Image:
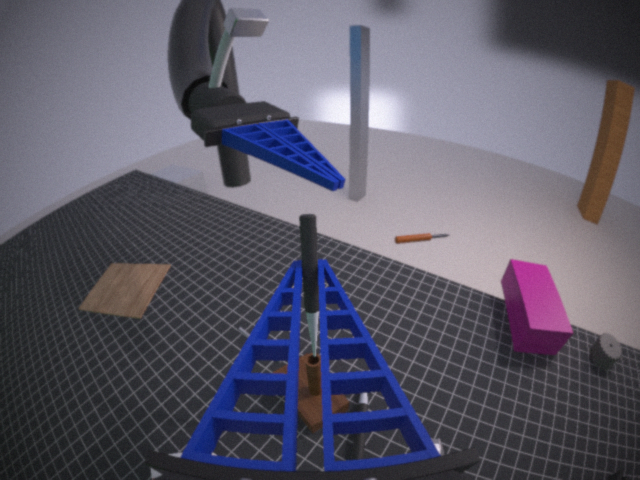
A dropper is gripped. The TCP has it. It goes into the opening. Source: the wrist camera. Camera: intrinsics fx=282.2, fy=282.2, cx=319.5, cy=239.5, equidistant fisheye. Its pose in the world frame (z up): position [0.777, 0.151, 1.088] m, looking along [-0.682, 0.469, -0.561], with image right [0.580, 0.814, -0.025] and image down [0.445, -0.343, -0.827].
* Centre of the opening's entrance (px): (313, 359)
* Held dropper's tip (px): (314, 355)
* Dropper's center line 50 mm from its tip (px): (311, 288)
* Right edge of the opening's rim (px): (319, 359)
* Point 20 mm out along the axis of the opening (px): (311, 343)
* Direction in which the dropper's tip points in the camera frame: [0.04, 0.97, 0.23]
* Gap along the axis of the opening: 9.9 mm
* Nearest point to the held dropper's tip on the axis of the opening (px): (312, 352)
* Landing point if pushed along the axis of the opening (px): (315, 363)
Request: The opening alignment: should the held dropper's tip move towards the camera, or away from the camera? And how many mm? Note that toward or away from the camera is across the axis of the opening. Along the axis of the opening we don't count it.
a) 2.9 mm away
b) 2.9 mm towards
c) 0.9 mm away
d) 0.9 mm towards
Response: a
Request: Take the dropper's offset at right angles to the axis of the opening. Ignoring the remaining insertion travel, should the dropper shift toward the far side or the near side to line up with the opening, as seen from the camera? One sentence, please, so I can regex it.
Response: It should shift toward the far side.
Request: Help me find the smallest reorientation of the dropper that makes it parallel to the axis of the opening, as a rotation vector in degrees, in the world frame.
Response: [11, 17, 0]
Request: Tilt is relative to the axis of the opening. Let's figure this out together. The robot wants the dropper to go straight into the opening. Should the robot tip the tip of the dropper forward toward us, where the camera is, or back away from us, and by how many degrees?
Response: Back away from us, 21 degrees.
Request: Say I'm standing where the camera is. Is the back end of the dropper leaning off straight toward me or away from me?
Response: Away
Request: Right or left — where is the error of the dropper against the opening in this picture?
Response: Right
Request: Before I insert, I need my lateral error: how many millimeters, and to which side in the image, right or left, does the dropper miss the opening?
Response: 1.1 mm, right
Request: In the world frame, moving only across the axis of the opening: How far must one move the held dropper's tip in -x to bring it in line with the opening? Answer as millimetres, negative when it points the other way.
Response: +3.1
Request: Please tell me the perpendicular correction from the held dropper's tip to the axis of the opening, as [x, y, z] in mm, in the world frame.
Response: [-3.1, 0.5, 0.0]
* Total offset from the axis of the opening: 3.2 mm
